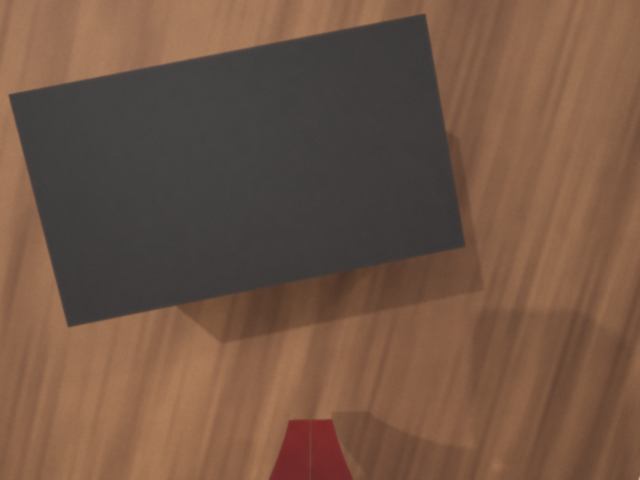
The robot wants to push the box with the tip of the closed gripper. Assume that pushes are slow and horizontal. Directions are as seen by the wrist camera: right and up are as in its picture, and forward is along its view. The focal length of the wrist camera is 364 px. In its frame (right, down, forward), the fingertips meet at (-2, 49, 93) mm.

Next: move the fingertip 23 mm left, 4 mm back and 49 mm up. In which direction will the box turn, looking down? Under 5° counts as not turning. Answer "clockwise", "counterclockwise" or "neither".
clockwise

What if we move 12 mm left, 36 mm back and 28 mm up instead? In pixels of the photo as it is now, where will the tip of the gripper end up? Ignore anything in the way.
(226, 370)

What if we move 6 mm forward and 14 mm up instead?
(311, 367)

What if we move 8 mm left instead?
(280, 430)

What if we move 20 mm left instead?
(233, 430)

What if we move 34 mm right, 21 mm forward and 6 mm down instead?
(420, 414)
